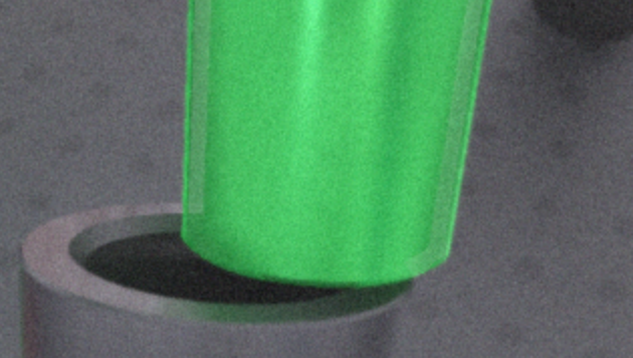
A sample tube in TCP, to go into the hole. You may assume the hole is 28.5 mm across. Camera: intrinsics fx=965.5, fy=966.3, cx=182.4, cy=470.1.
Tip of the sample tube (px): (313, 247)
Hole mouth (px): (216, 253)
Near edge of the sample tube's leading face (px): (314, 286)
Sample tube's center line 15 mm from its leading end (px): (327, 98)
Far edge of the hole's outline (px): (225, 219)
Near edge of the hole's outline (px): (205, 296)
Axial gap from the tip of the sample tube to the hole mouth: 1.7 mm
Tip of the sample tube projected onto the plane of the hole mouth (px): (311, 263)
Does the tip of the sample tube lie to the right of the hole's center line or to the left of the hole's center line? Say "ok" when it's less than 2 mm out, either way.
Right
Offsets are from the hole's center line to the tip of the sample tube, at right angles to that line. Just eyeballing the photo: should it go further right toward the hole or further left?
It should go further left.
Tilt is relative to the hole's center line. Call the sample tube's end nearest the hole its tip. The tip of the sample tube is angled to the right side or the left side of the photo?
It is angled to the right side.
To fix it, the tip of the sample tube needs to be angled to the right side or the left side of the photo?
It needs to be angled to the left side.
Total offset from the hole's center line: 10.2 mm
